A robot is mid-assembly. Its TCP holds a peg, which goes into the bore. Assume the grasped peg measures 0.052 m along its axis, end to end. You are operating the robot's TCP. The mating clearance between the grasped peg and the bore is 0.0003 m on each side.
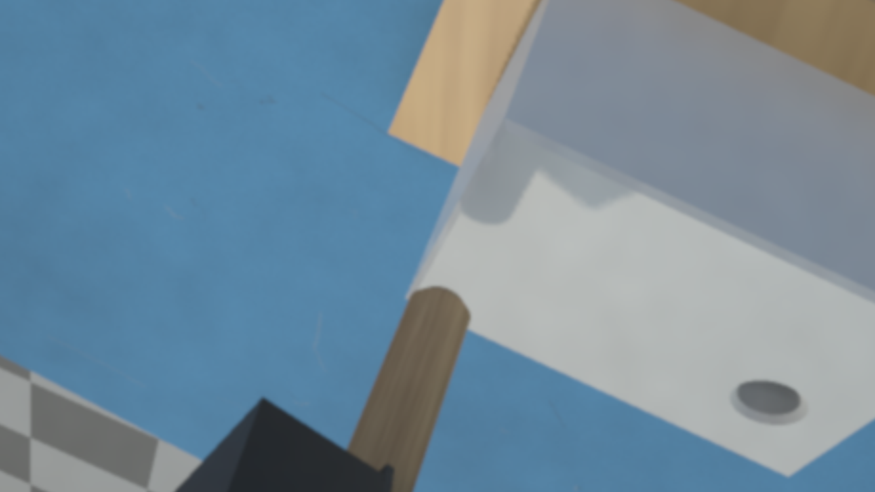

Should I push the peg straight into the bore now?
No. Move the peg 33.5 mm right and 16.6 mm away from the camera. Then guide it straight in.
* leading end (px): [443, 299]
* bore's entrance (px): [768, 403]
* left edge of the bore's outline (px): [736, 395]
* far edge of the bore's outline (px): [762, 419]
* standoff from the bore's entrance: 7.3 mm
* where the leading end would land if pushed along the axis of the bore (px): [466, 237]
